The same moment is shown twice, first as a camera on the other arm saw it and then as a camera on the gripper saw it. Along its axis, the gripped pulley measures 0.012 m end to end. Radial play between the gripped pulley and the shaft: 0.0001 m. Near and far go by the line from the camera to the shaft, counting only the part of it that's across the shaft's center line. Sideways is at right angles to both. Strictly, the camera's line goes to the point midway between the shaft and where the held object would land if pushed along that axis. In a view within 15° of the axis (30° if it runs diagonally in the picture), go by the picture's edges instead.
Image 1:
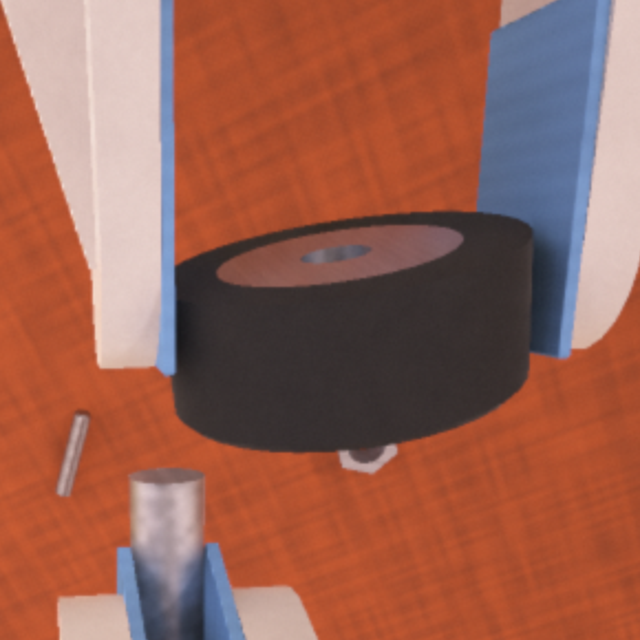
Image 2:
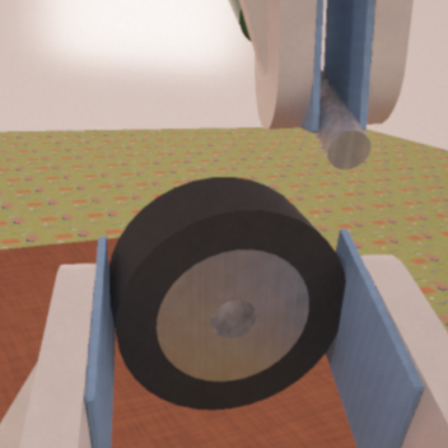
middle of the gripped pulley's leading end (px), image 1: (344, 390)
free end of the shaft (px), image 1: (166, 475)
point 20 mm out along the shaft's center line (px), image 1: (163, 181)
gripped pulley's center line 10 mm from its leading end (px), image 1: (337, 275)
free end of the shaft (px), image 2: (349, 150)
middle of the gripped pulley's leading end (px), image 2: (210, 273)
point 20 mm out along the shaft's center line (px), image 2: (404, 242)
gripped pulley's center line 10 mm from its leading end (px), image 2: (230, 311)
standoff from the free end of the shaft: 3 mm
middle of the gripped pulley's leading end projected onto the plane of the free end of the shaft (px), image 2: (208, 259)
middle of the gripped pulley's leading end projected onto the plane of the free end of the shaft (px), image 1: (342, 427)

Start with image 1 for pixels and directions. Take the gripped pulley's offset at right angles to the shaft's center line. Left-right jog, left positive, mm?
14 mm

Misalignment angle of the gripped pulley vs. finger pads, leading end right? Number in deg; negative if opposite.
8

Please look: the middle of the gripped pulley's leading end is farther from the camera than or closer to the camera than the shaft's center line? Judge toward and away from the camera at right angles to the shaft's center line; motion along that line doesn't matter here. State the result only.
farther

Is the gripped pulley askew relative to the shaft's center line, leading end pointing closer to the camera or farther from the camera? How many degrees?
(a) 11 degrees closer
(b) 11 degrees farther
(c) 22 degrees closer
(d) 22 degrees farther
b

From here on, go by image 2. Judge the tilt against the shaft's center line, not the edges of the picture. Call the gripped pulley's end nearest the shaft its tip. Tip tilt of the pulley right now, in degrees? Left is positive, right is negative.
+11°

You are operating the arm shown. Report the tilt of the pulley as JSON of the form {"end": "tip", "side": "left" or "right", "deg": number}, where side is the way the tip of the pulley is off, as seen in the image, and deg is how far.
{"end": "tip", "side": "left", "deg": 11}
